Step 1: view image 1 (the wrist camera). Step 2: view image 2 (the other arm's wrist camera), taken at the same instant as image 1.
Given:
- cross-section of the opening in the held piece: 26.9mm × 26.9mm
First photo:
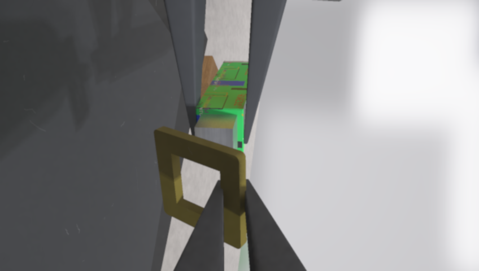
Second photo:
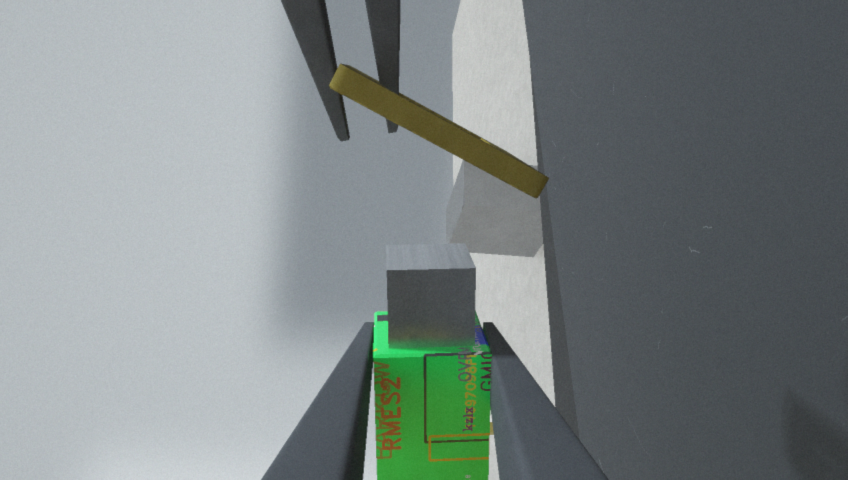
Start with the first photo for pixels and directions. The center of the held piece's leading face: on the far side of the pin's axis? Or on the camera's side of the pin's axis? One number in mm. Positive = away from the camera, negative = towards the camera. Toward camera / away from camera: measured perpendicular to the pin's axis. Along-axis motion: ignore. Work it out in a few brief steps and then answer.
The first photo: leading end at (203, 183), pin at (214, 145)
The second photo: leading end at (428, 134), pin at (428, 255)
Let g be the gap along the axis, d the offset away from the first photo's camera, and s the offset to the right in the first photo
s ≈ 1.6 mm
In the first photo it looks 17.5 mm out along the axis: 0.48 g + 0.88 d - 0.01 s = 17.5
In the second photo it looks 27.2 mm out along the axis: 0.96 g + 0.28 d + 0.08 s = 27.2
Solving: g = 26.6 mm, d = 5.4 mm
So: 5.4
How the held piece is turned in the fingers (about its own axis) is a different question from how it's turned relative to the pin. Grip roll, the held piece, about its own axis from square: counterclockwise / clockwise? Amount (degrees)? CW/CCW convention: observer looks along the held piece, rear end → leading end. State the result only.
counterclockwise, 1°
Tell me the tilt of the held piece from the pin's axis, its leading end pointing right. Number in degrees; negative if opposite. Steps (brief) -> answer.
Leading end at (203, 183)
10 mm back along its center line: (188, 194)
If it were straight, that would be at (198, 196)
The difference has a component of 10.6 px left
At about 2.38 px/mm, that's 10.6 / 2.38 = 4.5 mm
Its rear end leans asin(4.5 / 10) = 27° that way, so its leading end points right
So: 27
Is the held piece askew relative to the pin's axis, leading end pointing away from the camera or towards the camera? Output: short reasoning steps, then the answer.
Leading end at (203, 183)
10 mm back along its center line: (188, 194)
If it were straight, that would be at (198, 196)
The difference has a component of 3.6 px away from the camera
At about 1.94 px/mm, that's 3.6 / 1.94 = 1.9 mm
Its rear end leans asin(1.9 / 10) = 11° that way, so its leading end points towards the camera
So: towards
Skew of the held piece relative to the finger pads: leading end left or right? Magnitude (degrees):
right, 38°
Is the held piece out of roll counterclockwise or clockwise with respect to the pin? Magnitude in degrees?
0°
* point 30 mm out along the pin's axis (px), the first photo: (202, 176)
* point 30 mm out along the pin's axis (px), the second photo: (427, 122)
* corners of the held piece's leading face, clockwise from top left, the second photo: (327, 87), (341, 82), (498, 167), (539, 201)
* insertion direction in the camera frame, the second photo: [0.01, 0.96, 0.28]
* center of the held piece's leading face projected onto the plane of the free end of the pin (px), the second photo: (428, 248)
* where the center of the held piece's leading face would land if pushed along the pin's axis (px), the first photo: (213, 155)
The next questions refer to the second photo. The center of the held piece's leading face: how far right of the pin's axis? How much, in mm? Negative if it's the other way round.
0.0
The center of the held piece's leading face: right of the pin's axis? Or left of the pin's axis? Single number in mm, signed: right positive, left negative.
0.0
